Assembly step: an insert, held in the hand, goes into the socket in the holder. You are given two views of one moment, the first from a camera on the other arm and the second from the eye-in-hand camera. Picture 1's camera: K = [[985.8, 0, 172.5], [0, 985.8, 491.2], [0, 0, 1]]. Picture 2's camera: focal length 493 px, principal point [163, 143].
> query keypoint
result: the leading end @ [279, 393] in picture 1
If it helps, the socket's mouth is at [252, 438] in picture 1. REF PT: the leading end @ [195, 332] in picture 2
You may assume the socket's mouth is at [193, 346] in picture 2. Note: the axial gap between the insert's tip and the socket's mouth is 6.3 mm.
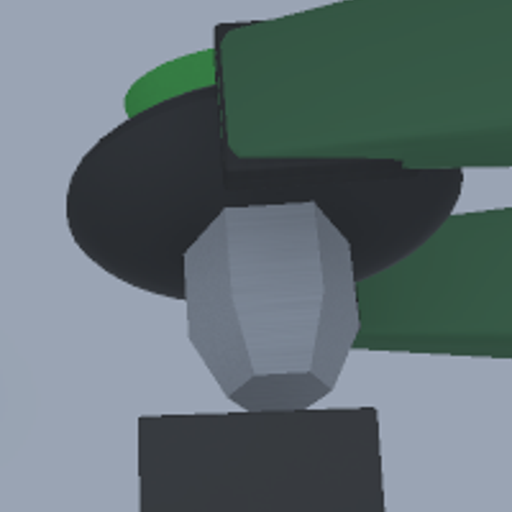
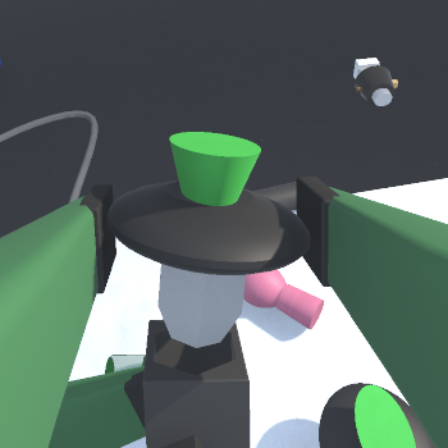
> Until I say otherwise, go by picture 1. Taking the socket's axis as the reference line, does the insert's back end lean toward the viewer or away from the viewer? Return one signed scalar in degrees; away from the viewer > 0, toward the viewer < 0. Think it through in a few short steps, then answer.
Leading end at [279, 393]
30 mm back along its center line: [262, 209]
If it were straight, that would be at [269, 194]
The difference has a component of 12.9 px away from the viewer
At about 3.42 px/mm, that's 12.9 / 3.42 = 3.8 mm
Its back end leans asin(3.8 / 30) = 7° that way, so its leading end points toward the viewer
=> 7
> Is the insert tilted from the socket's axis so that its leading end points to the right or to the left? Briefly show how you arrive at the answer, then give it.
Leading end at [279, 393]
30 mm back along its center line: [262, 209]
If it were straight, that would be at [269, 194]
The difference has a component of 7.3 px to the left
At about 6.93 px/mm, that's 7.3 / 6.93 = 1.1 mm
Its back end leans asin(1.1 / 30) = 2° that way, so its leading end points to the right
=> Right
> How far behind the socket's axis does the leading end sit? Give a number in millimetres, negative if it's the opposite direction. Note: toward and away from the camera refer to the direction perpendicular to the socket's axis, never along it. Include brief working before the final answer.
Picture 1: leading end at [279, 393], socket at [252, 438]
Picture 2: leading end at [195, 332], socket at [193, 346]
Let g be the gap along the axis, d the offset away from picture 1's camera, and s the offset to the right in picture 1
s ≈ 3.9 mm
In picture 1 it looks 5.9 mm out along the axis: 0.96 g - 0.26 d = 5.9
In picture 2 it looks 0.6 mm across the axis (right is positive): 1.0 d - 0.05 s = 0.6
Solving: g = 6.4 mm, d = 0.8 mm
=> 0.8
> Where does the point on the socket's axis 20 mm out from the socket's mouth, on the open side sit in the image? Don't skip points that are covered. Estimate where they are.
[246, 300]
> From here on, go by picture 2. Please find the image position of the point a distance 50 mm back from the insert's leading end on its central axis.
[214, 144]
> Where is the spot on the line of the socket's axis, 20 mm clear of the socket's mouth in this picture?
[191, 277]
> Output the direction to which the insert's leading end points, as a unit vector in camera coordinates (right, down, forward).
[-0.08, 0.99, 0.15]
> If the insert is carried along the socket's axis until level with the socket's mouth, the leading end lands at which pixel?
[196, 354]
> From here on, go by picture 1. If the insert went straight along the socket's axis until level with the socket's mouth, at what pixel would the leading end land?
[282, 438]
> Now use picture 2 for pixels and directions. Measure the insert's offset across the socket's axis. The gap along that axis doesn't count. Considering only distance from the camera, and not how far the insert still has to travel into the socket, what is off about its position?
It is too close to the camera
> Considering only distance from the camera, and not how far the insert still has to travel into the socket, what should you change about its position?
Move it farther from the camera
